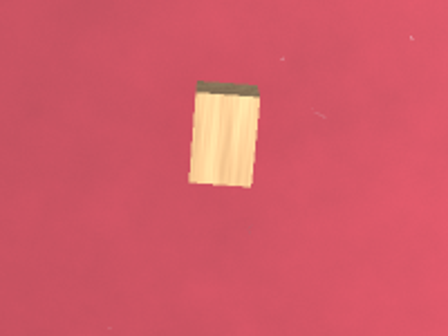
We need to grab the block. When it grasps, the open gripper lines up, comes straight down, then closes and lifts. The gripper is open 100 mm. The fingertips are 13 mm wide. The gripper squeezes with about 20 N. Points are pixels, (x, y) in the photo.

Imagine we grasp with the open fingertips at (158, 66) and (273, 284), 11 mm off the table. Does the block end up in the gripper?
No
